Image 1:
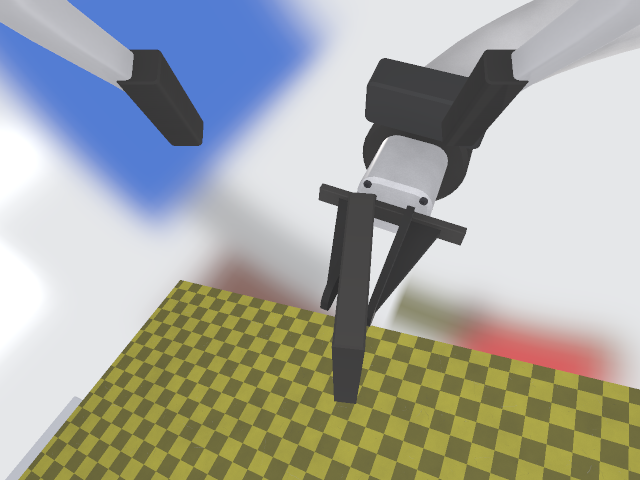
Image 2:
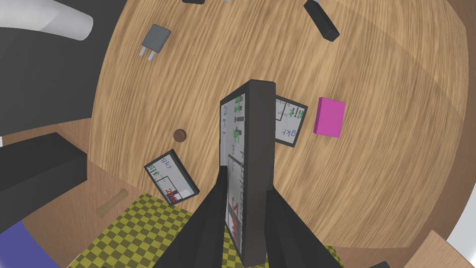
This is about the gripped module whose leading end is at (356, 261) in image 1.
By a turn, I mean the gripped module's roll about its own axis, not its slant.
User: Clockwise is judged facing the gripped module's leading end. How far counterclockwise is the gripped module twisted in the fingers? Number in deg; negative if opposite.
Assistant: 15
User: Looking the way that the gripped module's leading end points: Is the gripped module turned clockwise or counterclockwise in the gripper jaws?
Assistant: clockwise
